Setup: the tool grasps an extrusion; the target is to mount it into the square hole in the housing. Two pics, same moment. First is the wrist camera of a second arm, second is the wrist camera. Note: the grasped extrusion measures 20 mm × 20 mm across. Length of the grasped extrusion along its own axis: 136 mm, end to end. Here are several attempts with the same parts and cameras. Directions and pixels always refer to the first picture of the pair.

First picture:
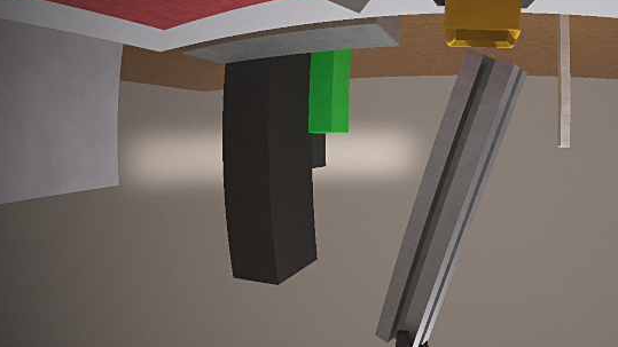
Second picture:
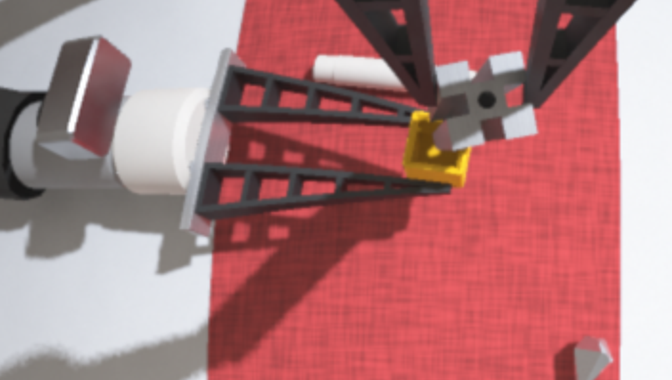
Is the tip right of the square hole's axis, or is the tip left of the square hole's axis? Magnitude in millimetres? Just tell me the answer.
right, 7.0 mm
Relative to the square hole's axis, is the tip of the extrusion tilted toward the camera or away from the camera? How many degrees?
toward, 7°
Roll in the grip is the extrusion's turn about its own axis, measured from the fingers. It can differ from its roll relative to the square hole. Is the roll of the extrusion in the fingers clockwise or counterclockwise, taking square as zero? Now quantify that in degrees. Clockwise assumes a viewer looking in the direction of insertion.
counterclockwise, 13°
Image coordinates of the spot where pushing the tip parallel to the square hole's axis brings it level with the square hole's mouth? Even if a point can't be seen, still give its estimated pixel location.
[499, 43]

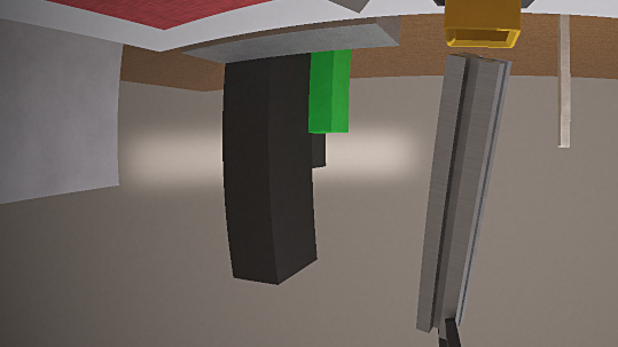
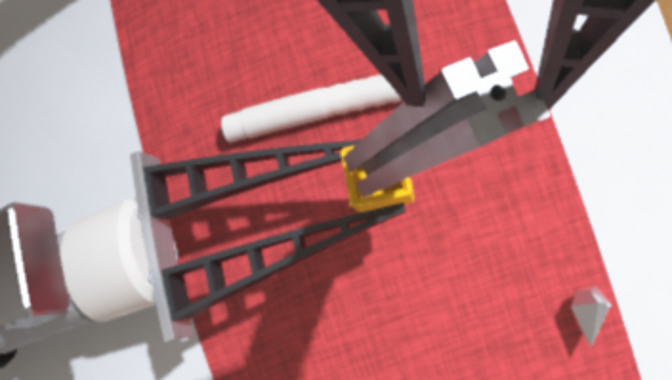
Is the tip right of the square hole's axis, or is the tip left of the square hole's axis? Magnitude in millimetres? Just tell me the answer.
right, 0.1 mm
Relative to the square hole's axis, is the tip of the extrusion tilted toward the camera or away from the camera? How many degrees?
toward, 18°
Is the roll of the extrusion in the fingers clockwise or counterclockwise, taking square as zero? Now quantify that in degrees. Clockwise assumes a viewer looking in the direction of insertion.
counterclockwise, 29°
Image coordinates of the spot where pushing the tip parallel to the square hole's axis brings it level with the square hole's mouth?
[481, 38]
